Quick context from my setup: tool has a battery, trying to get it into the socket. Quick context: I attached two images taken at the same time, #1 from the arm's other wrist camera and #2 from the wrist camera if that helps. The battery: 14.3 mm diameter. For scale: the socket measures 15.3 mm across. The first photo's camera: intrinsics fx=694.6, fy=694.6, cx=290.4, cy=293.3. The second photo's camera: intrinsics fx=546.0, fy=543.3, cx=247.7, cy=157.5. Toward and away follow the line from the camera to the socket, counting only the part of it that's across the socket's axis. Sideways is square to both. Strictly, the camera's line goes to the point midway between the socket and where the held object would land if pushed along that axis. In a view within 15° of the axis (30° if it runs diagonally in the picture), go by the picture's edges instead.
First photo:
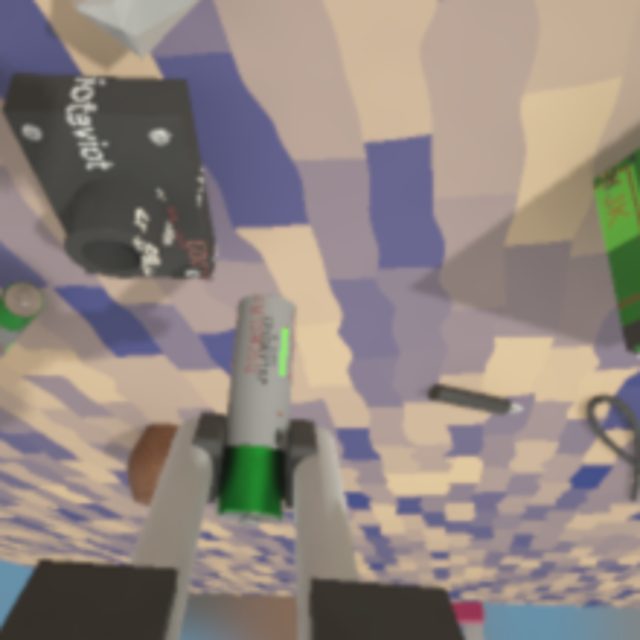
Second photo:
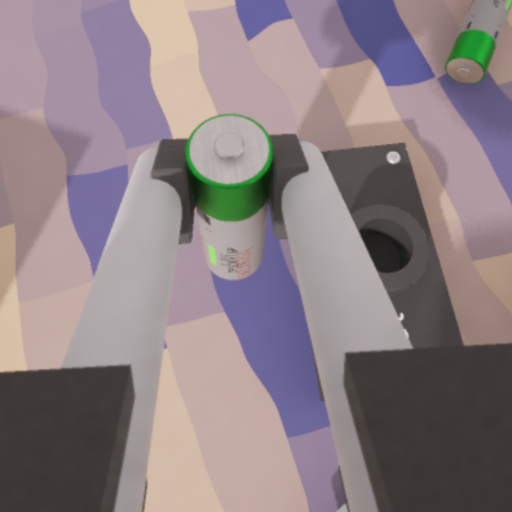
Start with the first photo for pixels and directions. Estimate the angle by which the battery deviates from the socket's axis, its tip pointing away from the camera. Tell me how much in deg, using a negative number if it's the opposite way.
-2
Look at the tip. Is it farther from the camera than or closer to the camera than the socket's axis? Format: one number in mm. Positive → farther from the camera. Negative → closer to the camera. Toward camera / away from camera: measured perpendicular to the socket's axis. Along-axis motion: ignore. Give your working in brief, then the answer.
The first photo: tip at [267, 305], socket at [112, 256]
The second photo: tip at [233, 251], socket at [384, 245]
Let g be the gap along the axis, d the offset away from the first photo's camera, and s the offset to the right in the first photo
s ≈ 39.5 mm
In the first photo it looks 4.5 mm out along the axis: 0.87 g + 0.49 d - 0.06 s = 4.5
In the second photo it looks -27.7 mm across the axis (right is positive): -0.56 d - 0.83 s = -27.7
Solving: g = 13.0 mm, d = -9.1 mm
So: -9.1
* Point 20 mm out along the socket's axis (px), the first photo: [98, 326]
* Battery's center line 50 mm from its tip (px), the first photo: [249, 518]
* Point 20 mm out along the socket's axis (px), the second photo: [403, 218]
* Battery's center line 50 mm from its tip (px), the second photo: [229, 148]
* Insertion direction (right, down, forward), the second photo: [0.00, 0.46, 0.89]
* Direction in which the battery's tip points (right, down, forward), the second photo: [-0.01, 0.49, 0.87]
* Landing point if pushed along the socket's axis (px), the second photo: [234, 266]
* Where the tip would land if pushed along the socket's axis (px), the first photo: [270, 260]
